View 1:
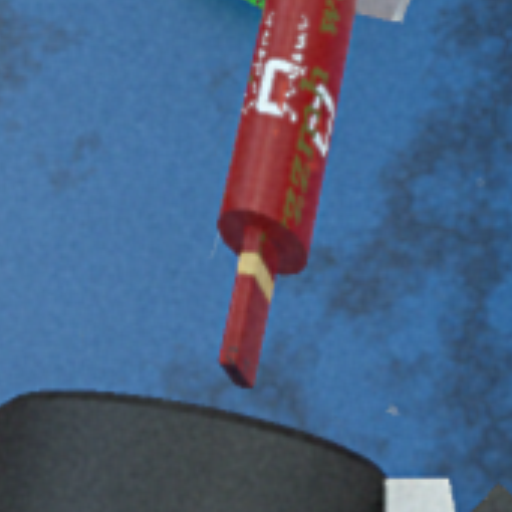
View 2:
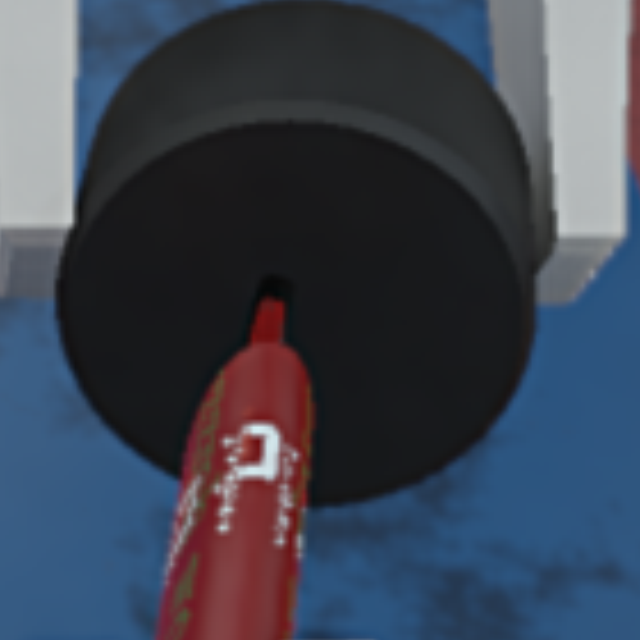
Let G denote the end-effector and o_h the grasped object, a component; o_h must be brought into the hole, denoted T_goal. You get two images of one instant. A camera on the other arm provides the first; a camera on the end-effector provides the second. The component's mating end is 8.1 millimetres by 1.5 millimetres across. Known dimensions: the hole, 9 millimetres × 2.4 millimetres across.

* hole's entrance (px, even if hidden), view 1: [223, 452]
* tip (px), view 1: [236, 375]
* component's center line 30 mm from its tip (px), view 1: [304, 38]
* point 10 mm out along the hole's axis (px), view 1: [247, 330]
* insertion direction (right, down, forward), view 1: [-0.17, 0.88, -0.44]
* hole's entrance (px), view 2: [264, 332]
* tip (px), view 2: [260, 350]
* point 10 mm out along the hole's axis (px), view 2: [253, 420]
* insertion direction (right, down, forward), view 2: [-0.01, -0.42, 0.91]
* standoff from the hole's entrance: 5.6 mm
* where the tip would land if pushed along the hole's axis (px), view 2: [266, 302]
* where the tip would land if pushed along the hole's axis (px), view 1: [221, 446]

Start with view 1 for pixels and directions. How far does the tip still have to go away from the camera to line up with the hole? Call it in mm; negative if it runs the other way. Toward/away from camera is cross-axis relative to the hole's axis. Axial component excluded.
2.3

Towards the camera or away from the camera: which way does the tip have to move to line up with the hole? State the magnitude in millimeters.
away, 2.3 mm

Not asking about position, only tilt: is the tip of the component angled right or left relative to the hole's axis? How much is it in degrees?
0.0°
